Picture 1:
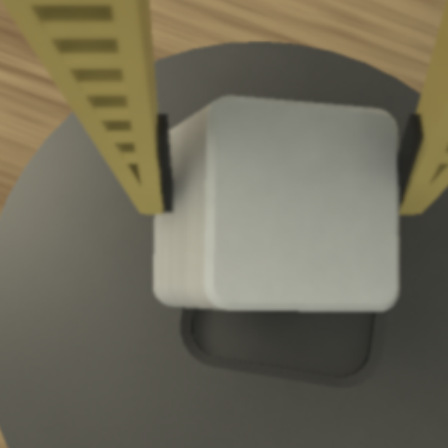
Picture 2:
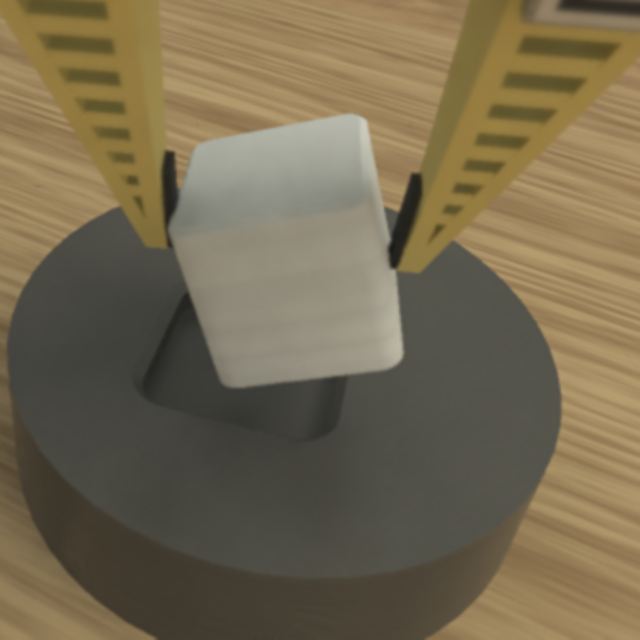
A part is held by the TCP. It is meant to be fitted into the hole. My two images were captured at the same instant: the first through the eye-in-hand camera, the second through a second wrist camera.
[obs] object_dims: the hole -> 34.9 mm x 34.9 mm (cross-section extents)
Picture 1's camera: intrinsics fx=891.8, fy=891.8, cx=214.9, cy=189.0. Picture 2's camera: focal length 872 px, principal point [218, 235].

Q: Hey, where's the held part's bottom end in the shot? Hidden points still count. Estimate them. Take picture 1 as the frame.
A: [236, 220]

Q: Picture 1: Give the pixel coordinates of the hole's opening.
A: [289, 275]

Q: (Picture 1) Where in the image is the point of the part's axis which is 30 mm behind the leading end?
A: [304, 205]

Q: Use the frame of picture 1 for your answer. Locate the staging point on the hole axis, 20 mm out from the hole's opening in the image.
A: [295, 266]

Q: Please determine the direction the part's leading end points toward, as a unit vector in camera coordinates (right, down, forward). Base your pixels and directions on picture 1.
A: [-0.31, 0.11, 0.95]

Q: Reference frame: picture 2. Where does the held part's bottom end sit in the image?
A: [312, 324]

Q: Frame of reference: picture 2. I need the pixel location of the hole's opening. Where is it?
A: [249, 349]

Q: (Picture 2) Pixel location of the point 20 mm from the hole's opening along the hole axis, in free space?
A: [260, 269]

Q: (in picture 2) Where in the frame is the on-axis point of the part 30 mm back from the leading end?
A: [273, 175]

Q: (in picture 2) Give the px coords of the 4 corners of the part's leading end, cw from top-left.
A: [241, 287], [390, 265], [398, 368], [225, 389]

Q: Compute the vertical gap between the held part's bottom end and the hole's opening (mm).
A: 16 mm

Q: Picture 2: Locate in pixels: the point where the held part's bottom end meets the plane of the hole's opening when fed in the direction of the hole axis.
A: [300, 387]

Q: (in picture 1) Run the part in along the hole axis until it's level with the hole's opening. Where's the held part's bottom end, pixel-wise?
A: [237, 232]

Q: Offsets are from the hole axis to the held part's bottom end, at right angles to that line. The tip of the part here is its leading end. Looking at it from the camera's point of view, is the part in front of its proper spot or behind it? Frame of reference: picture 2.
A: front

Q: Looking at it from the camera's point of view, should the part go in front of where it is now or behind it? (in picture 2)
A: behind

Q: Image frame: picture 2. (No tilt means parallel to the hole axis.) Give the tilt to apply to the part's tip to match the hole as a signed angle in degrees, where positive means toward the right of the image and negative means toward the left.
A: -20.0°

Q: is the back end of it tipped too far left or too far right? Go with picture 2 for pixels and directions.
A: left

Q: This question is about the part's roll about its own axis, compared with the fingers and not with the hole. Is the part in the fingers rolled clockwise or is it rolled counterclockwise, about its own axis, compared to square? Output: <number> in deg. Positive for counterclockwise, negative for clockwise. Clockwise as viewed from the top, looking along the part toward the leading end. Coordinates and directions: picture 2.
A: -0.9

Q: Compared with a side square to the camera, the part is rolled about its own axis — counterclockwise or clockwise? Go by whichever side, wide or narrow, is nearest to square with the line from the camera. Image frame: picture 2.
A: clockwise

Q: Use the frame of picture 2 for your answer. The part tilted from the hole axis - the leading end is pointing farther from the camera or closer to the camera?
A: closer

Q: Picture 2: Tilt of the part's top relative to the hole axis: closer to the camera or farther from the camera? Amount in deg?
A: farther, 2.5°

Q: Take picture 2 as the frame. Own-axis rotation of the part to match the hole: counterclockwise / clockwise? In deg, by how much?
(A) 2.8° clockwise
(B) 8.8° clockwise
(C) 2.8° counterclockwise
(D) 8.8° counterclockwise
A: B

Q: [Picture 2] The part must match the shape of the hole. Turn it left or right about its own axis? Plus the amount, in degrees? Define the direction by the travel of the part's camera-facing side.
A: left, 8.8°

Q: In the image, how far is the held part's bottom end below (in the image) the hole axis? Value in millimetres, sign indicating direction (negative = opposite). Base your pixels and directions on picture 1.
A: -8

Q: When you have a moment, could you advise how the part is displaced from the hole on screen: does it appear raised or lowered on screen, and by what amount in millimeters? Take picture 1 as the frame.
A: Raised, 8 mm
